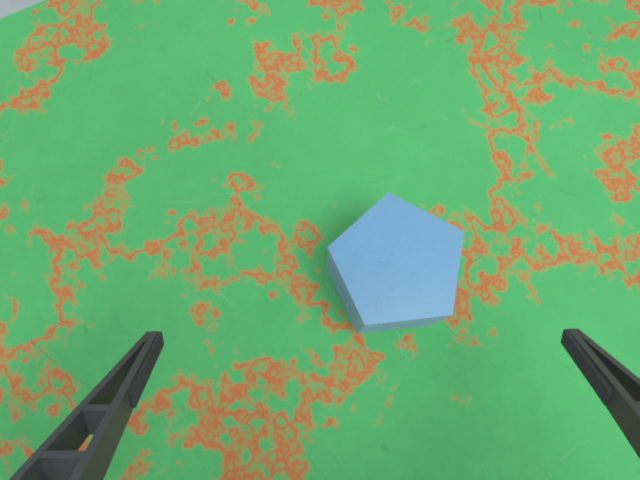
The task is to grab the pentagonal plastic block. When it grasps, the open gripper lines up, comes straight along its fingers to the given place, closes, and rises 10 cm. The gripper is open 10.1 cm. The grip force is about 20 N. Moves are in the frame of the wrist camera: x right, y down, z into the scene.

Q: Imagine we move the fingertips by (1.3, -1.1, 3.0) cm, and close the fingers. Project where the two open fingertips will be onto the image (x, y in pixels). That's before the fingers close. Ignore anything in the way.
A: (235, 283) and (558, 281)

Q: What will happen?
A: It's held firmly, and lifts cleanly.

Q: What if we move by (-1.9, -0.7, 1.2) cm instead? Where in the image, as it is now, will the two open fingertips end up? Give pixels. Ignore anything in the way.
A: (107, 302) and (471, 300)

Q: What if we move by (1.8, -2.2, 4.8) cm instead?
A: (256, 248) and (547, 246)
